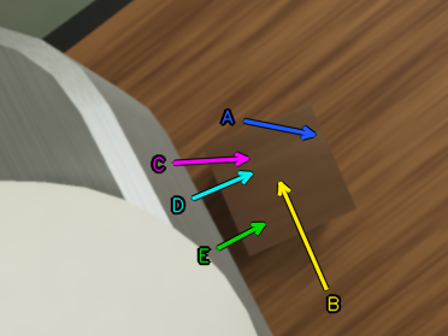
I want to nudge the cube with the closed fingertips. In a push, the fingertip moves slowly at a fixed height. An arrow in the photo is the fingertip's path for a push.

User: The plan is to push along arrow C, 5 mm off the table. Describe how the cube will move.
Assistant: It slides, and turns clockwise by about 15° (seen from above).

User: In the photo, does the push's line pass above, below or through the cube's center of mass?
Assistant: Above it

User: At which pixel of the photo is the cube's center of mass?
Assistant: (279, 180)

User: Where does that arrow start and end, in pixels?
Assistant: From (174, 162) to (246, 158)
